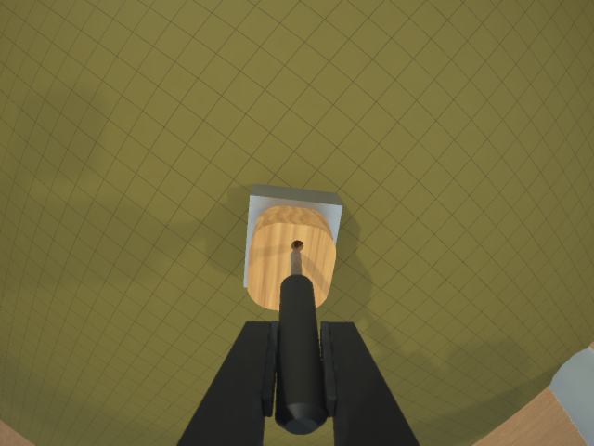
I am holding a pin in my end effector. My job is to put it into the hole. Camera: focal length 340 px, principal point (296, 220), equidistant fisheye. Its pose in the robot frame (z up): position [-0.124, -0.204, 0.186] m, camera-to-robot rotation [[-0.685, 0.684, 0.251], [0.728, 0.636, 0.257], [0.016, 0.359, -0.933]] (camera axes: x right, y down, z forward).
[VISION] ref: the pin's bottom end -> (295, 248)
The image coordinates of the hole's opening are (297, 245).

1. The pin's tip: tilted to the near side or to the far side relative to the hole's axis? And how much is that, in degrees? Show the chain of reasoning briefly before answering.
If it were straight, the pin would be seen about 26° from end-on
It's seen about 26° from end-on
Its back end leans 26 - 26 = 0°
So: 0°
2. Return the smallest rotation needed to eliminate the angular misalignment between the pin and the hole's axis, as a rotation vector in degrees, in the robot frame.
[0, 0, 0]
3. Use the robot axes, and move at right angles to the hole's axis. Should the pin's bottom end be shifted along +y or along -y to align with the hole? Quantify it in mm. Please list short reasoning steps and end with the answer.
Move right ≈ 0.8 mm, along [-0.71, 0.70, 0.00]
Move to the far side ≈ -0.4 mm, along [0.70, 0.71, 0.00]
y: 0.8 × 0.7 + -0.4 × 0.71 = 0.3 mm
So: 0.3 mm +y
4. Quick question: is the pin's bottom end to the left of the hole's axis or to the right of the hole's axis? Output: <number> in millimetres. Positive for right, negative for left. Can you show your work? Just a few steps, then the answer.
Tip at (295, 248), hole at (297, 245)
Gap along the axis ≈ 1.2 mm
Pushed straight in, it lands at (295, 246)
Its miss has a component of 2.1 px left
Scale that way ≈ 2.68 px/mm
Offset = 2.1 / 2.68 = 0.8 mm
So: -0.8
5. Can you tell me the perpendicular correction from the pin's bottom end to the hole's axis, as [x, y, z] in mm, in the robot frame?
[-0.8, 0.3, 0.0]
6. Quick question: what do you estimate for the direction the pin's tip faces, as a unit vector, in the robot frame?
[0.00, 0.00, -1.00]
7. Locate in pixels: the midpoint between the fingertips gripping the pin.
(299, 330)
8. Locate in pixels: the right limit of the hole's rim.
(303, 245)
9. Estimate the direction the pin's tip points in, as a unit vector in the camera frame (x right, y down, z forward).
[-0.02, -0.36, 0.93]
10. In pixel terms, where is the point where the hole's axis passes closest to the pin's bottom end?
(297, 247)
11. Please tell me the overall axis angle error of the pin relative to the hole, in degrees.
0
